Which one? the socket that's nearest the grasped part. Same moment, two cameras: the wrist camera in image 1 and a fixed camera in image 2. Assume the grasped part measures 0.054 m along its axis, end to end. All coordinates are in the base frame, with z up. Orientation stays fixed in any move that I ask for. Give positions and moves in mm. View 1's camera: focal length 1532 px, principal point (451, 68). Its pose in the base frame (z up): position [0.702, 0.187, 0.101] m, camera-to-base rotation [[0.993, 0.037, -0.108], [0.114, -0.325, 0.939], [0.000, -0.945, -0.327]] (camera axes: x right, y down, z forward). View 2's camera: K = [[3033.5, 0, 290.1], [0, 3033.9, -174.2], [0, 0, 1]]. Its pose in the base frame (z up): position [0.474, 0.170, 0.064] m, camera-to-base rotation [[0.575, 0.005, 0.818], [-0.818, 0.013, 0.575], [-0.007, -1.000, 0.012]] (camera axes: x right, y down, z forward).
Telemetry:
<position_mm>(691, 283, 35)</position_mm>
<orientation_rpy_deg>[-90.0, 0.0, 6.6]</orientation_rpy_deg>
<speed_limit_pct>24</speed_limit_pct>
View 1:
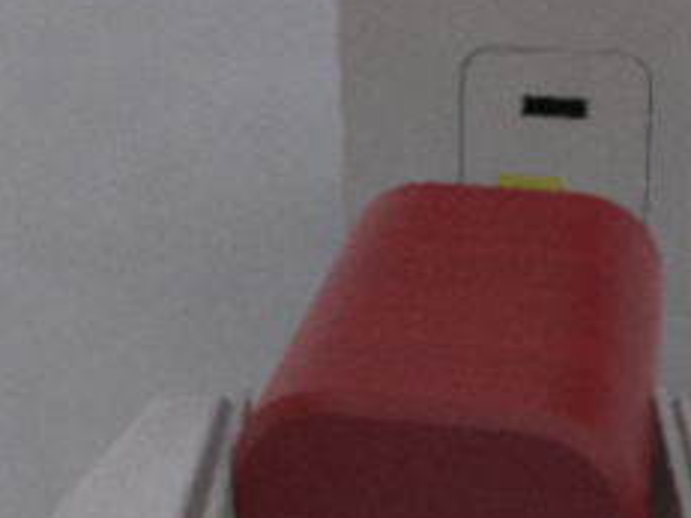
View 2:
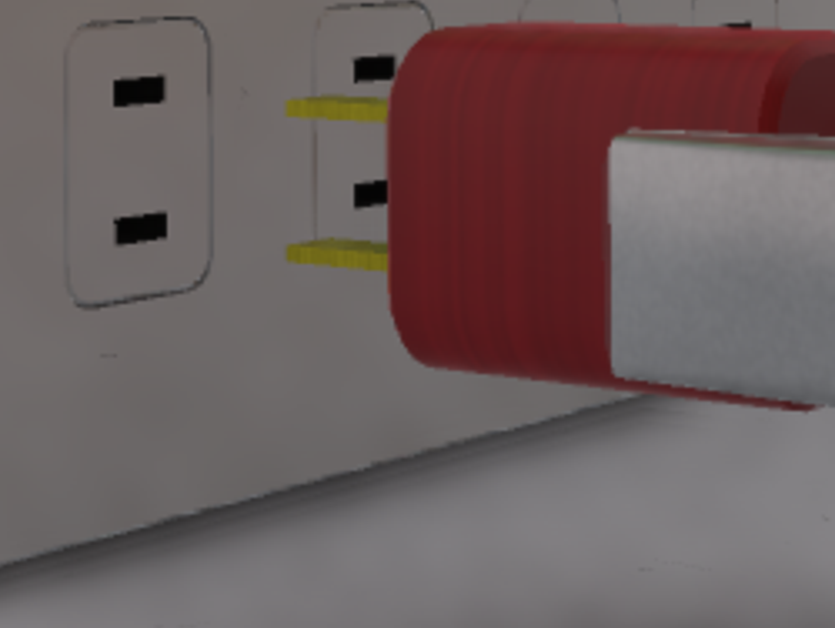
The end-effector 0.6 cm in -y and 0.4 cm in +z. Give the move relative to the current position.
(0, -6, 4)
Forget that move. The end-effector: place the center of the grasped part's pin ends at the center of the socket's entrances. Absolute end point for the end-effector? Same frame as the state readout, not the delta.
(692, 302, 35)
